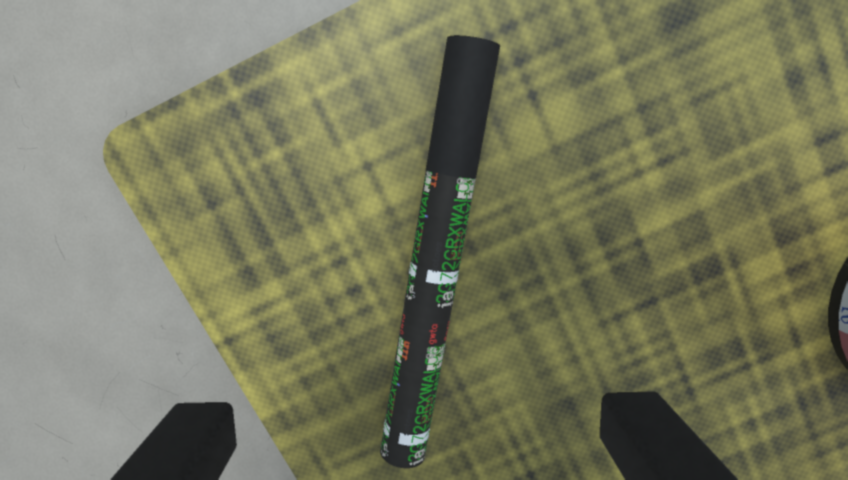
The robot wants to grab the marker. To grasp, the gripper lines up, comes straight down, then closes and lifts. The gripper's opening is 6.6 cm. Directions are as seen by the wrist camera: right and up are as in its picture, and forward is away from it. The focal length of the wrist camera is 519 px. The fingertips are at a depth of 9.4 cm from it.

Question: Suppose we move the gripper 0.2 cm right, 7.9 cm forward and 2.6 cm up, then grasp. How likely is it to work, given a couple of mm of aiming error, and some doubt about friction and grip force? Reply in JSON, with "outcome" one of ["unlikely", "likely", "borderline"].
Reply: {"outcome": "likely"}

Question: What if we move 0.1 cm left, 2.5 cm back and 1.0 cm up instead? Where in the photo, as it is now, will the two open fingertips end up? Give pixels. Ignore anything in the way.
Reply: (159, 415) and (657, 403)

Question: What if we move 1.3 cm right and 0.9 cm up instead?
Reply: (307, 375) and (670, 366)

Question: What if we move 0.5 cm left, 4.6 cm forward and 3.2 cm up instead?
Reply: (280, 244) and (524, 239)

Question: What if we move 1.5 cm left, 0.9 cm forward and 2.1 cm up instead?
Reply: (177, 300) and (510, 293)

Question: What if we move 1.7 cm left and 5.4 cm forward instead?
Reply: (245, 357) and (476, 352)

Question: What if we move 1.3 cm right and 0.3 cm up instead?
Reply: (307, 409) and (670, 400)

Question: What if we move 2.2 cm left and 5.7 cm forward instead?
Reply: (231, 354) and (457, 349)

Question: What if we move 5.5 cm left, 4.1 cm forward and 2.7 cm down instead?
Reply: (82, 471) and (336, 464)
